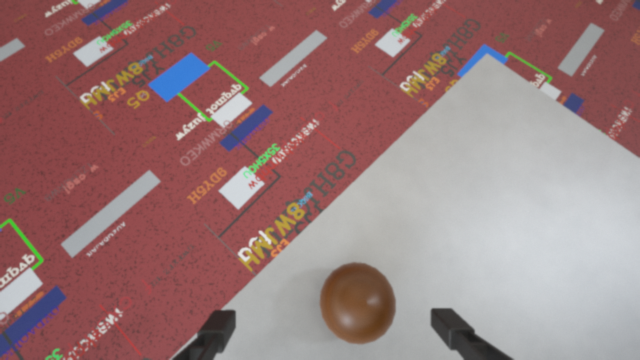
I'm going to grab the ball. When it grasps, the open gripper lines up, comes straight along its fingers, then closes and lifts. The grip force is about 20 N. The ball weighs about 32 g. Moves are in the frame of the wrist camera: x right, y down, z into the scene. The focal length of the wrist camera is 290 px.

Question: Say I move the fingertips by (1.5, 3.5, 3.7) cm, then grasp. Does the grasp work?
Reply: No.

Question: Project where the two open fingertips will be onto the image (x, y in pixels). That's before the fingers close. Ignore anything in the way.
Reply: (280, 349) and (432, 347)
